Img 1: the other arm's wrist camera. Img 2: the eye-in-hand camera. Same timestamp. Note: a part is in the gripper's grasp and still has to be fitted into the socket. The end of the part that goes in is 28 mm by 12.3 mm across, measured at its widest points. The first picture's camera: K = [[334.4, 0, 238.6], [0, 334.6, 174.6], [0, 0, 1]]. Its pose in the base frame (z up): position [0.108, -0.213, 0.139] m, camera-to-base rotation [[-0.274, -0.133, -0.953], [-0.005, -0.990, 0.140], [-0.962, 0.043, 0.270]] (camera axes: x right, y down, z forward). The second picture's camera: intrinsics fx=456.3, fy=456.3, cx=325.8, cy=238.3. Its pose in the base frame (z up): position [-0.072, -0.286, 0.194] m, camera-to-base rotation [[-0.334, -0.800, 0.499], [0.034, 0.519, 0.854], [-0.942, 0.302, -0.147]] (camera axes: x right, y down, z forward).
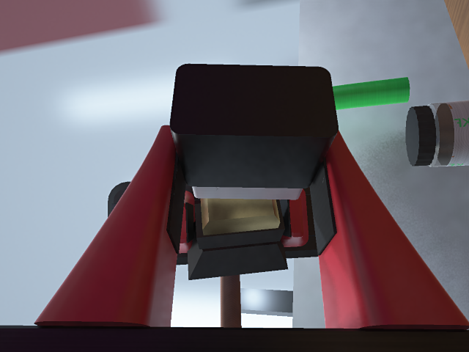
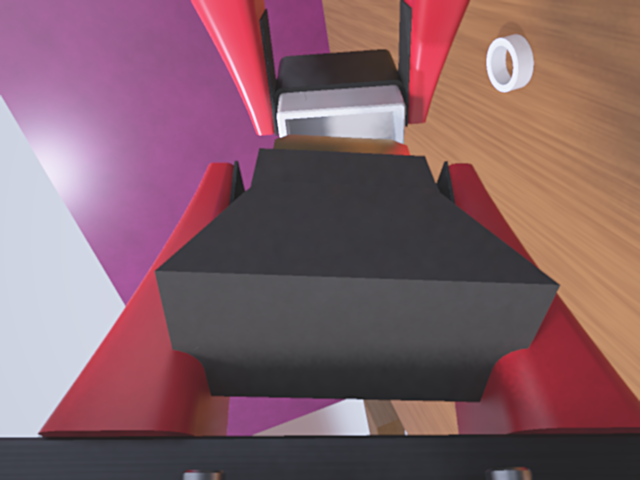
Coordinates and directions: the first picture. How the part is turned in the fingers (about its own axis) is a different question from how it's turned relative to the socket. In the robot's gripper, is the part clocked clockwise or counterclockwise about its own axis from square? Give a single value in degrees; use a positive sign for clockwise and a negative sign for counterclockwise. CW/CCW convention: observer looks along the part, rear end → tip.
3
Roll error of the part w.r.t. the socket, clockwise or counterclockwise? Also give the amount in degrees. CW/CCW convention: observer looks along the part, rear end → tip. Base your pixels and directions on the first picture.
Clockwise, 7 deg
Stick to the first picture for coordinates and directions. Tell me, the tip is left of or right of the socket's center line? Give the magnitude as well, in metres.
Left, 0.001 m
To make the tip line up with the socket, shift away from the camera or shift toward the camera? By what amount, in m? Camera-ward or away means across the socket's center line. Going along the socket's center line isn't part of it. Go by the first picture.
Away, 0.004 m
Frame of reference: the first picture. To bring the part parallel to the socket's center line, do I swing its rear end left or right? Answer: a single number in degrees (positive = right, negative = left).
0
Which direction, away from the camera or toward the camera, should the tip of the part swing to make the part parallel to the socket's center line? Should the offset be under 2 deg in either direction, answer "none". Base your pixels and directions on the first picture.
Toward
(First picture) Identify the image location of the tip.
(240, 204)
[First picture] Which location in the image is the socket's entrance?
(246, 175)
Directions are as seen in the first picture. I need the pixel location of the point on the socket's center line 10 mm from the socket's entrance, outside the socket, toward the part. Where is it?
(245, 188)
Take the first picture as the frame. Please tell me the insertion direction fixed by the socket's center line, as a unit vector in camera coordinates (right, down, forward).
[0.02, -0.45, -0.89]
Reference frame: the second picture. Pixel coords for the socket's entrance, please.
(342, 138)
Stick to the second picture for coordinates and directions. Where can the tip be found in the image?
(338, 157)
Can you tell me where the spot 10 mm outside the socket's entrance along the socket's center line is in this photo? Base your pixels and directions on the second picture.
(344, 157)
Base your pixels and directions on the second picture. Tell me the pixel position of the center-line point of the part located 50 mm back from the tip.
(350, 322)
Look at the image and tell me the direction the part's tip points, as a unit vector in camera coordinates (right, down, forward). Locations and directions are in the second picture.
[-0.01, -0.61, 0.79]
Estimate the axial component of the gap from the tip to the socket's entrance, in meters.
0.016 m
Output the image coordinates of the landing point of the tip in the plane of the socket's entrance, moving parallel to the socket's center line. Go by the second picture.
(335, 125)
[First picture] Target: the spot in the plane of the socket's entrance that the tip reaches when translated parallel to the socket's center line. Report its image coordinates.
(241, 185)
